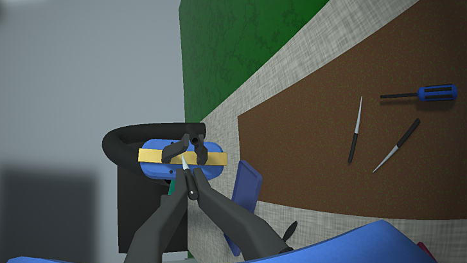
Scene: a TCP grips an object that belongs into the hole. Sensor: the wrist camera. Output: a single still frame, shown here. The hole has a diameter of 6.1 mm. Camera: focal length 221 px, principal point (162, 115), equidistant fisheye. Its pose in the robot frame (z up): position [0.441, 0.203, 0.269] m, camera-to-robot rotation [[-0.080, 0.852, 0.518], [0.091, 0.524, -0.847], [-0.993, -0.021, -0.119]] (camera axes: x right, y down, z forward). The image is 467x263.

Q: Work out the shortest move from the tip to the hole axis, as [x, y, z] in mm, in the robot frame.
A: [-7.6, -1.0, -13.9]
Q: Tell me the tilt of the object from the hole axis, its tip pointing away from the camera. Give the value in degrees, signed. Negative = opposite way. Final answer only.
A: 5
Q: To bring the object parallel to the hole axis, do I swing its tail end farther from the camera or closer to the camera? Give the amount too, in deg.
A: 5 degrees farther
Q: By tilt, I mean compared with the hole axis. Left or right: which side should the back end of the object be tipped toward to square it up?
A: Left
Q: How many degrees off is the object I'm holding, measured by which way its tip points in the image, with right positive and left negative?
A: -2°
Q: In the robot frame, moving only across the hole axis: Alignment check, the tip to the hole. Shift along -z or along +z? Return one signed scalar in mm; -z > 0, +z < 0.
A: 13.9
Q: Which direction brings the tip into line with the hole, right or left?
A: Right
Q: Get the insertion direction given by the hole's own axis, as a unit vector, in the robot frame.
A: [0.35, -0.93, -0.13]
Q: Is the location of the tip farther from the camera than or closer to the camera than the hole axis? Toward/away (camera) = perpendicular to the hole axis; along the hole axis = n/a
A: Farther
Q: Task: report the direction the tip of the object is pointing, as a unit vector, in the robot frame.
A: [0.44, -0.89, -0.13]
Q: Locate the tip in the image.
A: (182, 154)
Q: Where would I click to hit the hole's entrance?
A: (195, 140)
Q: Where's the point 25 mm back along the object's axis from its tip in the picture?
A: (184, 163)
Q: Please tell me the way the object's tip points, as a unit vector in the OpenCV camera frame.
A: [0.01, -0.09, 1.00]
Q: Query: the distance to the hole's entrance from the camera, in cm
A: 22.2 cm
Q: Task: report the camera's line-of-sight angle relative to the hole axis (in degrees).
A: 19
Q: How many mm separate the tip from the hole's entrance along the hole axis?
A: Unclear from this far: roughly 12 to 35 mm. A closer look would settle it.
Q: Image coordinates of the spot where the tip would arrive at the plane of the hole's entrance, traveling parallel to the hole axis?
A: (180, 147)
